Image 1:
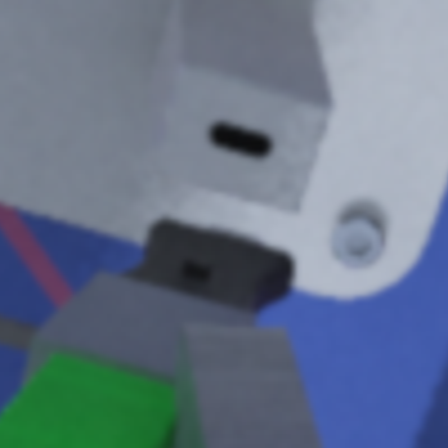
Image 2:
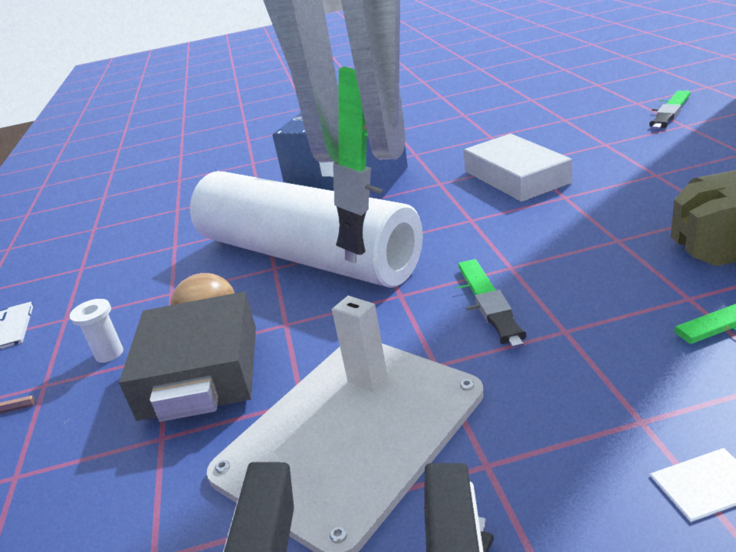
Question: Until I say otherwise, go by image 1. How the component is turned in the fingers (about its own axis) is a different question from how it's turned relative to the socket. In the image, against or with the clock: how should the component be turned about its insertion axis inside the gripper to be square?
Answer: against the clock
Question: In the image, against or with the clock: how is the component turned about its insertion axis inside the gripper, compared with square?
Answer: with the clock
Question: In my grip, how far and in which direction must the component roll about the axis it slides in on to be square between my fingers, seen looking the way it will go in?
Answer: 11° counterclockwise
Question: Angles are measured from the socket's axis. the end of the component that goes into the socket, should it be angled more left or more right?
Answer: left
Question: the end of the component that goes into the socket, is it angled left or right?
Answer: right
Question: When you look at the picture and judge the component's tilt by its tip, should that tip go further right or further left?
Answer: The tip should go further left.
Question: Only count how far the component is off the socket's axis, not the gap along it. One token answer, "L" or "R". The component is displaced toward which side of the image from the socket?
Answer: L
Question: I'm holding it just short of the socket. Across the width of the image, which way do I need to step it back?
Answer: To the right.
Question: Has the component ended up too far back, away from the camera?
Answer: Yes
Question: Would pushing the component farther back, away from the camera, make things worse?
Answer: Yes
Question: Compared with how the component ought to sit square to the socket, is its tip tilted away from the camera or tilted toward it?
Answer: Away from the camera
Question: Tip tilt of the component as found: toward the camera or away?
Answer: As found, the tip is tilted 4° away from the camera.
